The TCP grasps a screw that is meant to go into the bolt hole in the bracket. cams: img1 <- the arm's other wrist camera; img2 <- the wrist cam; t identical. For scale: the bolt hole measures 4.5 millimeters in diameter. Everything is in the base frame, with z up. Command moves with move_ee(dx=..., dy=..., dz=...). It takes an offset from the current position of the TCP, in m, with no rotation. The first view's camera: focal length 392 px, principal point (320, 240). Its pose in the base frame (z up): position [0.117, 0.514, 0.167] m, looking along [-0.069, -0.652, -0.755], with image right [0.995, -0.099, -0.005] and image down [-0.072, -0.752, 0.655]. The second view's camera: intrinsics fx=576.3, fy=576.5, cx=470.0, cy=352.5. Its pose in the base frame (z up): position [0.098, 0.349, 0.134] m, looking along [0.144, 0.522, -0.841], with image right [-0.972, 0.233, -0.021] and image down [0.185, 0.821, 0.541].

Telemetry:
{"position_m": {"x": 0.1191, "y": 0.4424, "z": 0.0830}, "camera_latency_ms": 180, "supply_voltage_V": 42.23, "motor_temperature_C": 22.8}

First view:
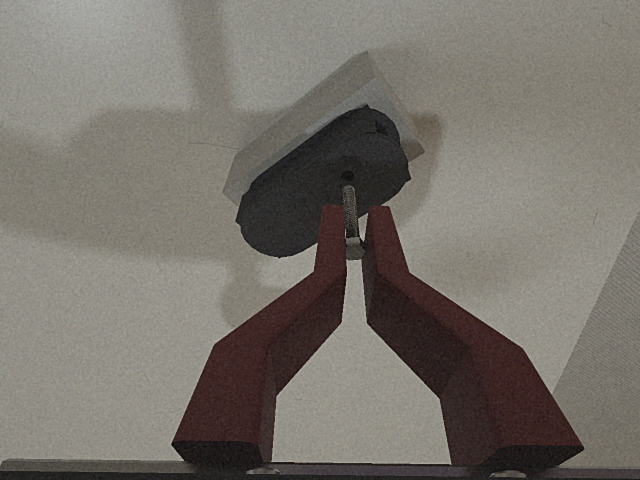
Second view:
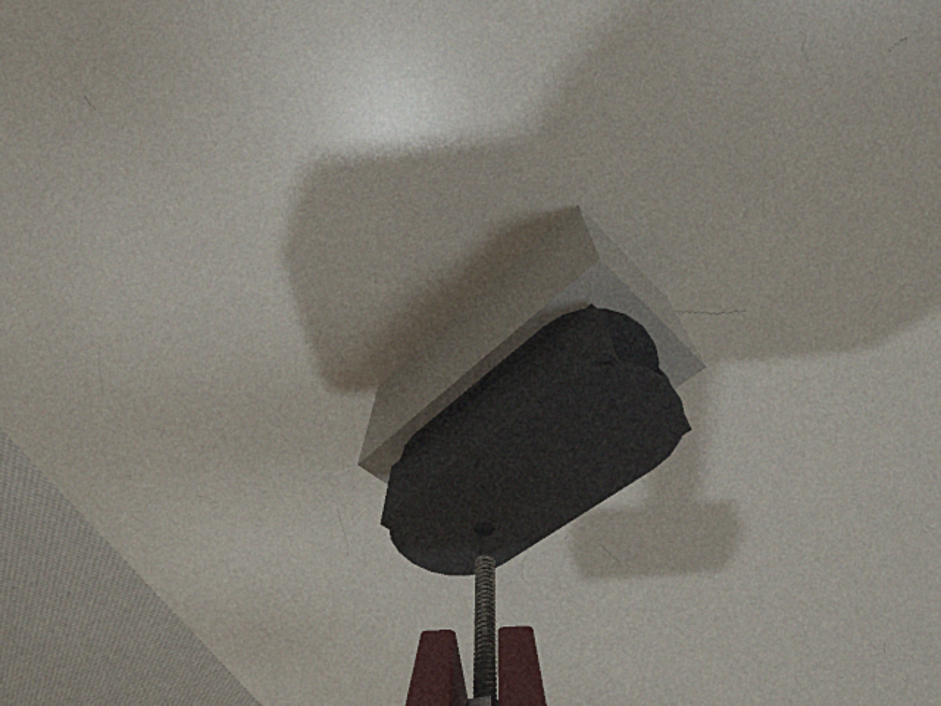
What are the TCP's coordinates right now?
{"x": 0.1191, "y": 0.4424, "z": 0.0830}
